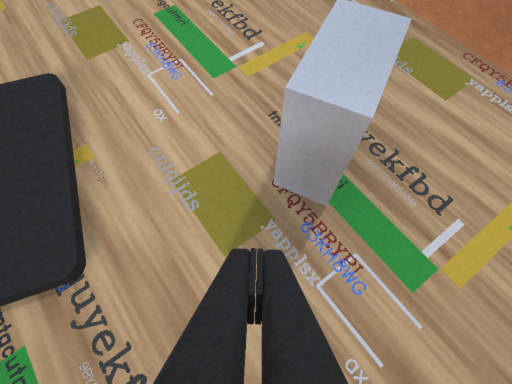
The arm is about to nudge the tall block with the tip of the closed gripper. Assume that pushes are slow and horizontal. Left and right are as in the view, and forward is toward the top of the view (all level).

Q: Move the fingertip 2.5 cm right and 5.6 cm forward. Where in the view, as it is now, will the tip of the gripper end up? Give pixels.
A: [315, 132]

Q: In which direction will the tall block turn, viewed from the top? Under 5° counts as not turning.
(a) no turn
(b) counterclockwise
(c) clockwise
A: a

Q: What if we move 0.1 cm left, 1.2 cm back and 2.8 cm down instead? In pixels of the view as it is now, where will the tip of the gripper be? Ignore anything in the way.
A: [253, 307]

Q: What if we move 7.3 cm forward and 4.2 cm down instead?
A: [255, 153]

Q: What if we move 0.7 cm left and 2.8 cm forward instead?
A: [238, 191]

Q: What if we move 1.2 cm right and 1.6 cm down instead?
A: [286, 272]
